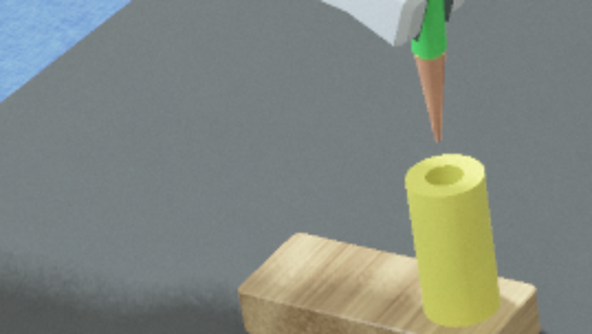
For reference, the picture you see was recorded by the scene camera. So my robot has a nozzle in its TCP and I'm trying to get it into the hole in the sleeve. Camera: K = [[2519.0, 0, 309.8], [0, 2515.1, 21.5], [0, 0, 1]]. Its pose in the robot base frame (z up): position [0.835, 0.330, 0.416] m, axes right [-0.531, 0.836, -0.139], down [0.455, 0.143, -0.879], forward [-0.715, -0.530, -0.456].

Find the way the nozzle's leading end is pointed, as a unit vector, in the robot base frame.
[-0.22, -0.18, -0.96]
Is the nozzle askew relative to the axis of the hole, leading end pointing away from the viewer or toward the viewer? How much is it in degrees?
away, 16 degrees
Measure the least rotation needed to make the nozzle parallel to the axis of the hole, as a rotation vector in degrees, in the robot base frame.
[10, -13, 0]
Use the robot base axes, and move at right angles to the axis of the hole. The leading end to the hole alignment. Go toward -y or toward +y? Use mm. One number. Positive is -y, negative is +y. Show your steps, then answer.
Move to the right ≈ 0.4 mm, along [-0.56, 0.83, 0.00]
Move away from the viewer ≈ 20.0 mm, along [-0.83, -0.56, 0.00]
y: 0.4 × 0.83 + 20.0 × -0.56 = -10.9 mm
Answer: 10.9
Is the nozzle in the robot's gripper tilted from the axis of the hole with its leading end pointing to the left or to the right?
left
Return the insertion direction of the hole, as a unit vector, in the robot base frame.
[0.00, 0.00, -1.00]
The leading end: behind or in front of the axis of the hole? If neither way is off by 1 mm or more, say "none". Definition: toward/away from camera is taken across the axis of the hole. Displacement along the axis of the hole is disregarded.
in front
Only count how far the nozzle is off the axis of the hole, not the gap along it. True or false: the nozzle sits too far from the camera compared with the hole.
False
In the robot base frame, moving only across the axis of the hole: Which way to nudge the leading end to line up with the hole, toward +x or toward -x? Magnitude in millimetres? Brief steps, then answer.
Move to the right ≈ 0.4 mm, along [-0.56, 0.83, 0.00]
Move away from the viewer ≈ 20.0 mm, along [-0.83, -0.56, 0.00]
x: 0.4 × -0.56 + 20.0 × -0.83 = -16.8 mm
Answer: -x, 16.8 mm
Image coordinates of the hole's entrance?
(444, 175)
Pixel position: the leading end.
(438, 139)
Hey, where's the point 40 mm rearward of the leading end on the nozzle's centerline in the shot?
(427, 31)
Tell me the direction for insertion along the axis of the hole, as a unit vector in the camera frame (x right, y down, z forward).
[0.14, 0.88, 0.46]
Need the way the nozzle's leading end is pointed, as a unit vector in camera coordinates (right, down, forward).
[0.10, 0.72, 0.69]
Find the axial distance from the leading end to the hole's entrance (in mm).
23.3 mm
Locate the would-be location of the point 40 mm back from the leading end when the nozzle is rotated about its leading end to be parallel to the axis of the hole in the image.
(420, 5)
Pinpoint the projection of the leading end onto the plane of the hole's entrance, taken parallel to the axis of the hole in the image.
(448, 213)
